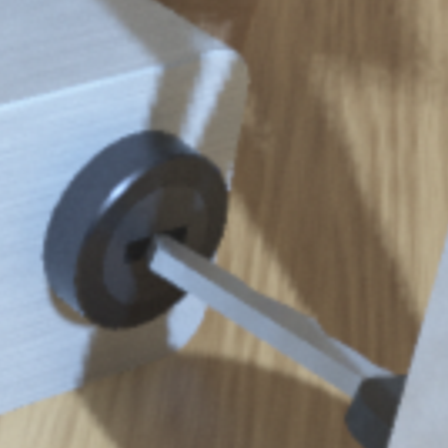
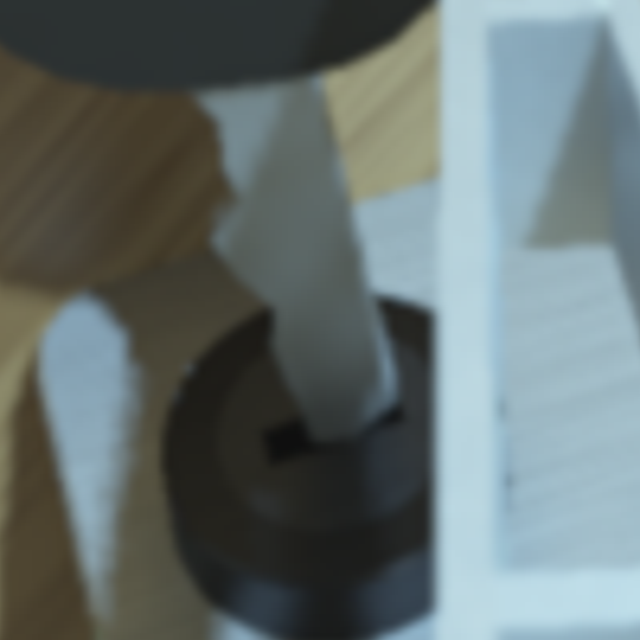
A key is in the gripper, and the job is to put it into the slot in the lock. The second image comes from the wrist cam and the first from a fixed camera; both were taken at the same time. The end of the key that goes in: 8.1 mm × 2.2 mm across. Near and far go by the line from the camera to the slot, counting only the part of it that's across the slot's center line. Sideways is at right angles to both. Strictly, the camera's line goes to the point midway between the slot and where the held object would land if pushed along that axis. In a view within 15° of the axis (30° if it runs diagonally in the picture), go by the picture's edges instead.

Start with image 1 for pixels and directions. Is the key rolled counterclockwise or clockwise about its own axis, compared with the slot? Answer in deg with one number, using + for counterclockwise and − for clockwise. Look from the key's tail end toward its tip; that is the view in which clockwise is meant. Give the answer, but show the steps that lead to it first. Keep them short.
Across its tip, its midline runs from (152, 254) to (160, 235)
Matched to the slot, that would run from (155, 254) to (158, 236)
So it's rolled about 19° clockwise
Answer: -19
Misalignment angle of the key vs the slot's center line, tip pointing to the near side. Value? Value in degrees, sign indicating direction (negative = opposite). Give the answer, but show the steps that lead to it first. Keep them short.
Tip at (156, 245)
30 mm back along its center line: (376, 384)
If it were straight, that would be at (356, 392)
The difference has a component of 11.7 px to the far side
At about 5.46 px/mm, that's 11.7 / 5.46 = 2.1 mm
Its tail end leans asin(2.1 / 30) = 4° that way, so its tip points to the near side
Answer: 4
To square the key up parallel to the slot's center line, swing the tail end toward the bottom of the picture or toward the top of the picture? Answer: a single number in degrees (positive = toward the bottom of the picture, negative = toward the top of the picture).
3
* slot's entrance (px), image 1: (155, 244)
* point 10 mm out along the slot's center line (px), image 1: (218, 290)
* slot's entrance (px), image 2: (333, 426)
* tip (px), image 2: (333, 423)
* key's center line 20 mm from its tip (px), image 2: (275, 203)
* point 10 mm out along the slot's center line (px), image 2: (319, 315)
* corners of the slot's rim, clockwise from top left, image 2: (259, 431), (393, 386), (407, 421), (271, 468)
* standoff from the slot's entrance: 0.3 mm
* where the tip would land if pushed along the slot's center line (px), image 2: (334, 426)
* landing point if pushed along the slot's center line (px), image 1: (155, 244)
